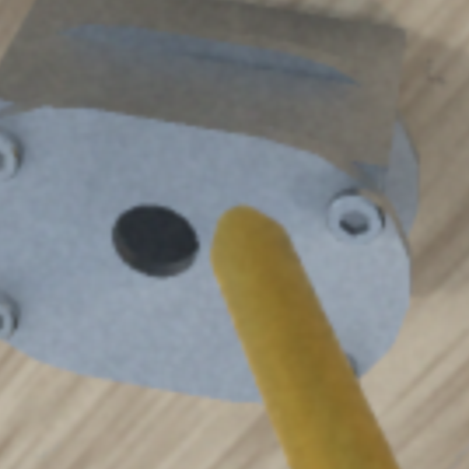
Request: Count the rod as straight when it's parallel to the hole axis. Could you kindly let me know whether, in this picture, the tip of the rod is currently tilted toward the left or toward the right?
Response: The tip is tilted toward the left.
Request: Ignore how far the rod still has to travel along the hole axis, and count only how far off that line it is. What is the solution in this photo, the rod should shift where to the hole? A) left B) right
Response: A
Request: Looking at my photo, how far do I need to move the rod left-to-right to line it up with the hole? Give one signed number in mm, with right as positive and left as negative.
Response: -6.1 mm
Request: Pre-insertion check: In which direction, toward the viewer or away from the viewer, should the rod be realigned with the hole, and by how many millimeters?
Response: Away from the viewer, 9.5 mm
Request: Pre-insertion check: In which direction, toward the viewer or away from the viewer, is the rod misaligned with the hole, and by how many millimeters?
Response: Toward the viewer, 9.5 mm
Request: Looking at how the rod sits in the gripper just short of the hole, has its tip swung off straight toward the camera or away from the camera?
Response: Its tip has swung 9.7° away from the camera.
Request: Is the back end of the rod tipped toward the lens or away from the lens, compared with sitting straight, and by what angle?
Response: Toward the lens, 9.7°
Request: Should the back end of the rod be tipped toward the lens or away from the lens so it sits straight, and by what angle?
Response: Away from the lens, 9.7°
